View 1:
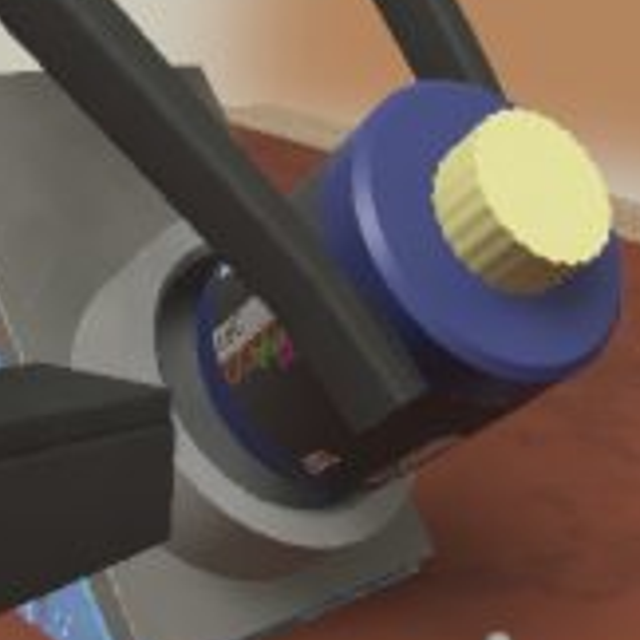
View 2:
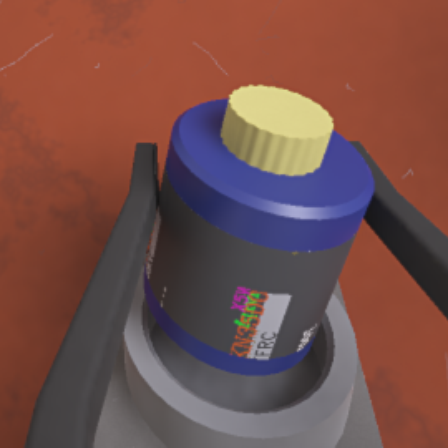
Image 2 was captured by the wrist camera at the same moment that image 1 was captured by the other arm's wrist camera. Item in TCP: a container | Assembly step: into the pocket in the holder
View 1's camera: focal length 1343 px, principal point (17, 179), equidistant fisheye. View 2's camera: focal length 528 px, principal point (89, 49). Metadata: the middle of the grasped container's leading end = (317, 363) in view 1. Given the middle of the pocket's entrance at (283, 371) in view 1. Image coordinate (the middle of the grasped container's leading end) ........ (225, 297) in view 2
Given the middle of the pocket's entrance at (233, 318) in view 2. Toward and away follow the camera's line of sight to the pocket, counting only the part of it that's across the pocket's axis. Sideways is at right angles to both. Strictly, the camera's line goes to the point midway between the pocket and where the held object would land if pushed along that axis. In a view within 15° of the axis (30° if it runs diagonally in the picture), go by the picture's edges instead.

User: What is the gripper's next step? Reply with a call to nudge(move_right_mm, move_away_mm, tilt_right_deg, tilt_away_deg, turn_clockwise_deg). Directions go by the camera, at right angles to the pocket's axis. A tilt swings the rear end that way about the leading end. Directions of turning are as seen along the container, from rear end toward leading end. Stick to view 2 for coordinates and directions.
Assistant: nudge(3.1, -1.8, -9, -2, 0)

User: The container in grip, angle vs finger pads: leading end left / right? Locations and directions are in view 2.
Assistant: Left

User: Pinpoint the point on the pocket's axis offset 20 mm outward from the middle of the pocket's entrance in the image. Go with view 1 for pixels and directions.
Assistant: (343, 328)

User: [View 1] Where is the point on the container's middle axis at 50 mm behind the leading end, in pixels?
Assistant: (457, 255)

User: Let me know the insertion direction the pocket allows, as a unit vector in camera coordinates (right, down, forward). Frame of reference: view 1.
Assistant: [-0.45, 0.52, 0.72]

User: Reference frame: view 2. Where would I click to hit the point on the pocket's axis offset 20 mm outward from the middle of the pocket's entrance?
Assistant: (236, 275)

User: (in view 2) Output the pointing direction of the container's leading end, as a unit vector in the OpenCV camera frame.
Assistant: [-0.10, 0.91, 0.41]

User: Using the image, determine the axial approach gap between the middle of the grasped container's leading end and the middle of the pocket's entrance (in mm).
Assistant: 7.1 mm

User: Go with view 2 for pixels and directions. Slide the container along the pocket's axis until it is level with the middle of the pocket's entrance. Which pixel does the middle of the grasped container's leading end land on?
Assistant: (224, 312)

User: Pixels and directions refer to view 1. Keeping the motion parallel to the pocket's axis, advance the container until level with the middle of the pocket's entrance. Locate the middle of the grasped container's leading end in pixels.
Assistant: (297, 377)

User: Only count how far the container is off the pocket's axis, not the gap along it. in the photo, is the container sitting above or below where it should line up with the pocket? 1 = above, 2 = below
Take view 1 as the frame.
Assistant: 2
